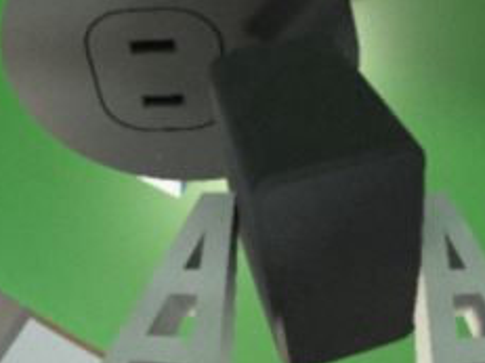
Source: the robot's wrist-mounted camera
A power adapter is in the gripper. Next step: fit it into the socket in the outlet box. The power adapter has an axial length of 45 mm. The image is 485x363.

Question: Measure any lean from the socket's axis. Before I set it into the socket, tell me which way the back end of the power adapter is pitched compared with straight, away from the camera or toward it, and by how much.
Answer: Toward the camera by 18°
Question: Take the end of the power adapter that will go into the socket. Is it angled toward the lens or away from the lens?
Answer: Away from the lens
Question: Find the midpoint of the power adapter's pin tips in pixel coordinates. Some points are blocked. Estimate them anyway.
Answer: (254, 82)
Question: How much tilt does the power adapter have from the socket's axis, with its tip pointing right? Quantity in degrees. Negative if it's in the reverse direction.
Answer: -10
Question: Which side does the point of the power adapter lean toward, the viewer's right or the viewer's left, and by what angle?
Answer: The viewer's left, 10°
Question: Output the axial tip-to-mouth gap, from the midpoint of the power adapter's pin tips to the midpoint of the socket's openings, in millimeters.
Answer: 2.6
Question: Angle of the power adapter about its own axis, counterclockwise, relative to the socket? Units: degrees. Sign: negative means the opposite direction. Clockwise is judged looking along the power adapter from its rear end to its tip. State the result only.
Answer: 3
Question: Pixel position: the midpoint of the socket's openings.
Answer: (158, 75)
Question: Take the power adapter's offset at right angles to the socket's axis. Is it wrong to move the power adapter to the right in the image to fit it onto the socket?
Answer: Yes
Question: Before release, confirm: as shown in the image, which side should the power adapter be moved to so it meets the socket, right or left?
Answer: Left
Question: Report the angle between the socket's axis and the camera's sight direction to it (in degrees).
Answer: 45
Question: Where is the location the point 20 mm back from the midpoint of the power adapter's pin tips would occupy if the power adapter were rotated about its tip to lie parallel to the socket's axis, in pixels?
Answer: (257, 182)
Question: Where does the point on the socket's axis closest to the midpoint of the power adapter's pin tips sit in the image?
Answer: (157, 86)
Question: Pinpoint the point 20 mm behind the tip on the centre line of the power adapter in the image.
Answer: (286, 150)
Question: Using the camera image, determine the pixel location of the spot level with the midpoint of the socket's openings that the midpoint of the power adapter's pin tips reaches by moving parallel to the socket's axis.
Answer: (253, 72)
